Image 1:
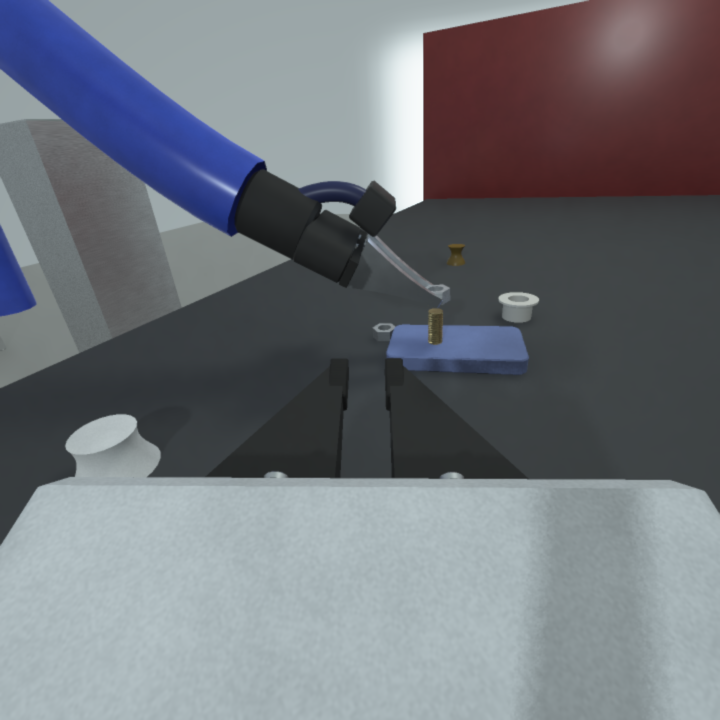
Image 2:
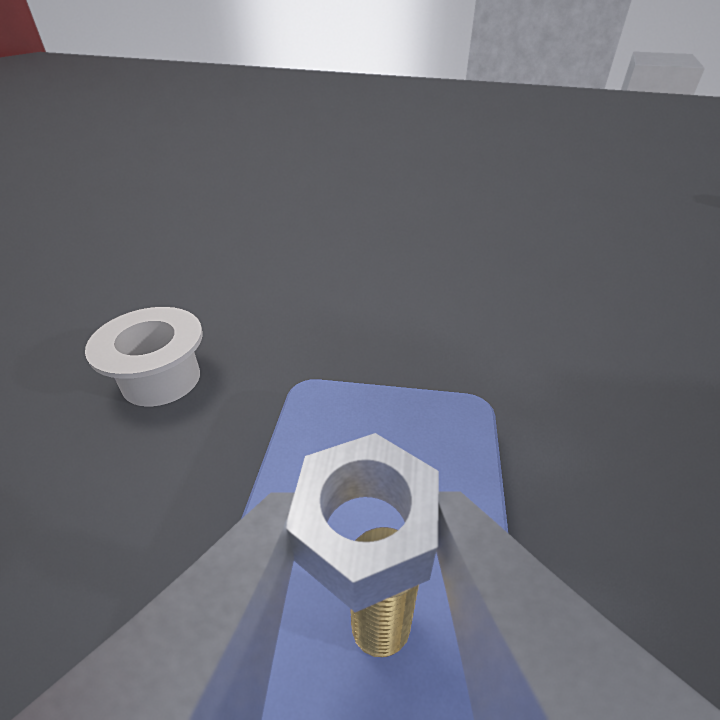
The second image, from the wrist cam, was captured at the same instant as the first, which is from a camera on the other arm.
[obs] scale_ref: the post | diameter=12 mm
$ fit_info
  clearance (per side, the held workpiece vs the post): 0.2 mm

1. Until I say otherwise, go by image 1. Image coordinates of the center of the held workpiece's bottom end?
[435, 301]
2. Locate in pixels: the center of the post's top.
[435, 310]
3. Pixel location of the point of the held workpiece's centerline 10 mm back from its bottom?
[435, 288]
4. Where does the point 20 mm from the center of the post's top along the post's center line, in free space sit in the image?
[436, 286]
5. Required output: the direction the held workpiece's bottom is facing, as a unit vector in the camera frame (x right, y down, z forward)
[0.11, 0.88, 0.46]
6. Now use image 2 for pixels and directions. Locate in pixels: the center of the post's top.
[385, 559]
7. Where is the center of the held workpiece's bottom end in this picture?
[366, 534]
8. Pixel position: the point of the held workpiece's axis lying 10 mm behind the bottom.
[365, 498]
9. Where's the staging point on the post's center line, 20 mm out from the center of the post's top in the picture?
[390, 486]
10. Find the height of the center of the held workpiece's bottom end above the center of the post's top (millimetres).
7 mm
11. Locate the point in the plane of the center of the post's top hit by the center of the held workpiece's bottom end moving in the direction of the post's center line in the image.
[365, 556]
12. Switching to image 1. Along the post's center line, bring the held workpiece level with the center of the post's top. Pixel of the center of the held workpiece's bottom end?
[435, 309]
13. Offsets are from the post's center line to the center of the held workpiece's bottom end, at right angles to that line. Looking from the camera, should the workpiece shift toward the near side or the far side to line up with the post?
Near side
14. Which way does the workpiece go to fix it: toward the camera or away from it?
Toward the camera, 3 mm.
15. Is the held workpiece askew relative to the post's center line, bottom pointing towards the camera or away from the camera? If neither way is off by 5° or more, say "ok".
ok
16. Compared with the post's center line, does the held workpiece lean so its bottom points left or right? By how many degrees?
Right, 2°
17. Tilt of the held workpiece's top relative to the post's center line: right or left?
Left
